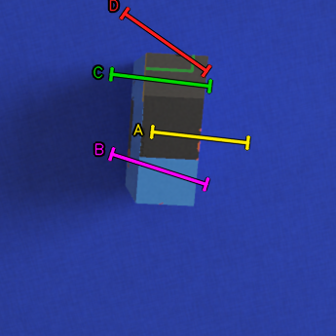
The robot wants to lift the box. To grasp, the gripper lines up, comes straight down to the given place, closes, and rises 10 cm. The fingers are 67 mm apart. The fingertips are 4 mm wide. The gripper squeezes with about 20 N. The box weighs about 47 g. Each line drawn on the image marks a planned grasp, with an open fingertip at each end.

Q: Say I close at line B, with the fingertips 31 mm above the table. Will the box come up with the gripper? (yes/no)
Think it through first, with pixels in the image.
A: Open fingertips: (111, 154) and (206, 184)
Way in: clear.
The fingers overlap it by 29 mm from their tips.
Width at the pads: 37 mm
Once gripped, the pads press on it about 15° from head-on.
Weight: about 47 g
Center of mass: (161, 128), 26 mm horizontally from the middle of where it's gripped
The pads can hold that.
Answer: yes
